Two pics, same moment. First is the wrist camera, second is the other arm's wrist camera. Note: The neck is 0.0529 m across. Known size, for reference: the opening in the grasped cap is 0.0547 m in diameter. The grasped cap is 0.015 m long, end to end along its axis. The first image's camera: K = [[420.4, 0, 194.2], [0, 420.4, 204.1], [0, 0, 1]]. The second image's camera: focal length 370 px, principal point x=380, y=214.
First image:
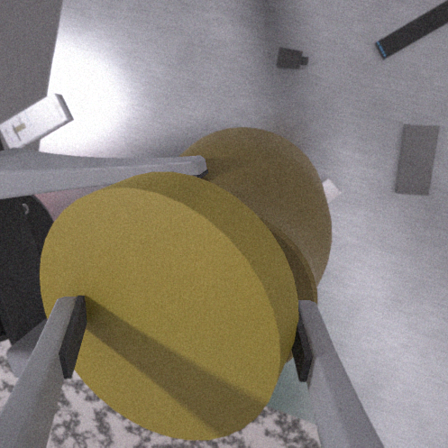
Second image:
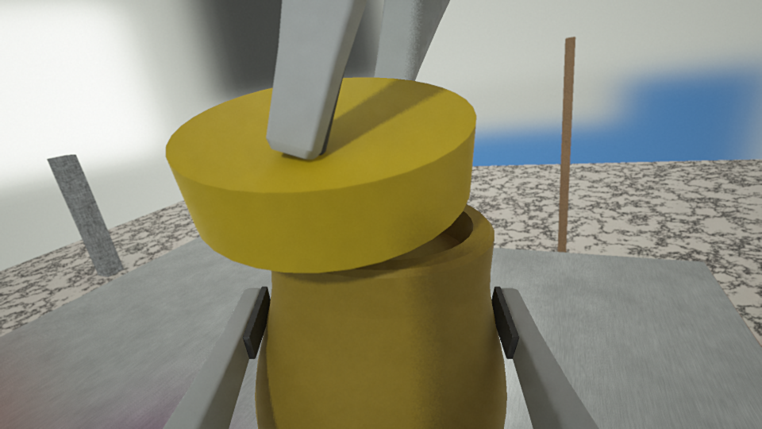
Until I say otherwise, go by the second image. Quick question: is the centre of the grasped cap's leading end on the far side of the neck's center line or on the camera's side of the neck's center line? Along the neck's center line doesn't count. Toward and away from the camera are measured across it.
Camera's side
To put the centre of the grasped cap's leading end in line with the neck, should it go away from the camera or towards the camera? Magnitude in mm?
Away, 5 mm
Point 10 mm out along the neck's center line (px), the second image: x=380, y=178
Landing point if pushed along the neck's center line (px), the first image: x=187, y=269
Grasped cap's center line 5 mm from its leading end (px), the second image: x=332, y=161
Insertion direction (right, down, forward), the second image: [0.00, 0.94, 0.35]
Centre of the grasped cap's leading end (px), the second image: x=335, y=182
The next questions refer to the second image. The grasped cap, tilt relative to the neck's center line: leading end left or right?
Right
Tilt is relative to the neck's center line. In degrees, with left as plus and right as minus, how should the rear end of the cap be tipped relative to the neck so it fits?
-4°
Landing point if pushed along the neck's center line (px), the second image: x=337, y=226
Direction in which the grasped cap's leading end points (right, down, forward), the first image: [0.44, -0.28, 0.85]
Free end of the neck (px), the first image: x=214, y=301
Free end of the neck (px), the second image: x=380, y=218
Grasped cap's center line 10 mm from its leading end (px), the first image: x=155, y=310
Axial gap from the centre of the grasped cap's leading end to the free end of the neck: 11 mm
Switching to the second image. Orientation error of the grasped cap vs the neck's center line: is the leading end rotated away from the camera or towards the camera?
Away
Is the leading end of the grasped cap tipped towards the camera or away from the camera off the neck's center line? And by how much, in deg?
Away, 14 degrees
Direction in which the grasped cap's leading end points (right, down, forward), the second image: [0.06, 0.82, 0.56]
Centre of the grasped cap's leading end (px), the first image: x=177, y=289
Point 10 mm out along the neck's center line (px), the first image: x=207, y=323
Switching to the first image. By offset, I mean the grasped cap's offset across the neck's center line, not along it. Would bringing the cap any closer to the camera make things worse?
Yes
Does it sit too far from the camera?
No.
